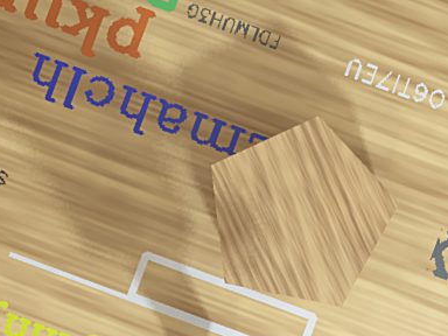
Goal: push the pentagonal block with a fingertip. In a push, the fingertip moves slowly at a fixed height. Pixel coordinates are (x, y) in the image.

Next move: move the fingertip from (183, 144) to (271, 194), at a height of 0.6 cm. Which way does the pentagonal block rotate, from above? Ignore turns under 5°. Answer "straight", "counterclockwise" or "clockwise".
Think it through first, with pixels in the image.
In the image, it goes mostly right.
The center of mass is at (298, 211).
The push's line passes through the center of mass.
Pushing right, through the center of mass, slides it with almost no turn.
Answer: straight
